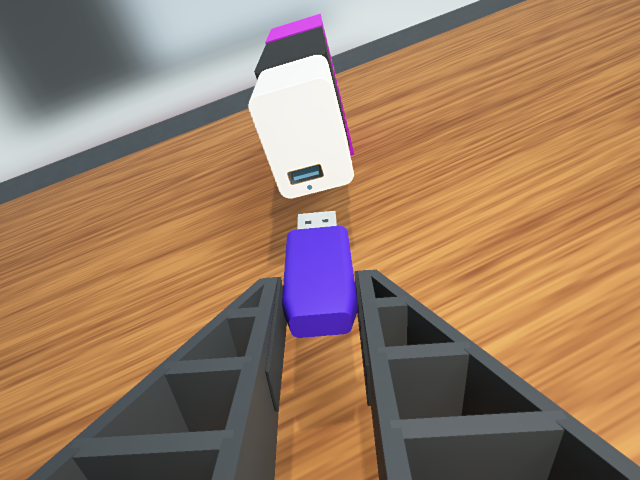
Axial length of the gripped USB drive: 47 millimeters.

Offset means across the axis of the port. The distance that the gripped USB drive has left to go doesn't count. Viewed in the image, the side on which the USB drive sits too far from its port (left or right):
Right
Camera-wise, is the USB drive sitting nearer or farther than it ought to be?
farther
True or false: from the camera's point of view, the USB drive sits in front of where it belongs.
False
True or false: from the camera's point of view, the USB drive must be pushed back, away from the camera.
False
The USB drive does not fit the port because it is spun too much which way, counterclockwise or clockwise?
clockwise
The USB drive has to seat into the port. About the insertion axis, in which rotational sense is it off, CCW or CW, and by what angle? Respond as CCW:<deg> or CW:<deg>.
CW:10
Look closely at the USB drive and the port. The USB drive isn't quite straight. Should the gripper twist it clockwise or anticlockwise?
anticlockwise
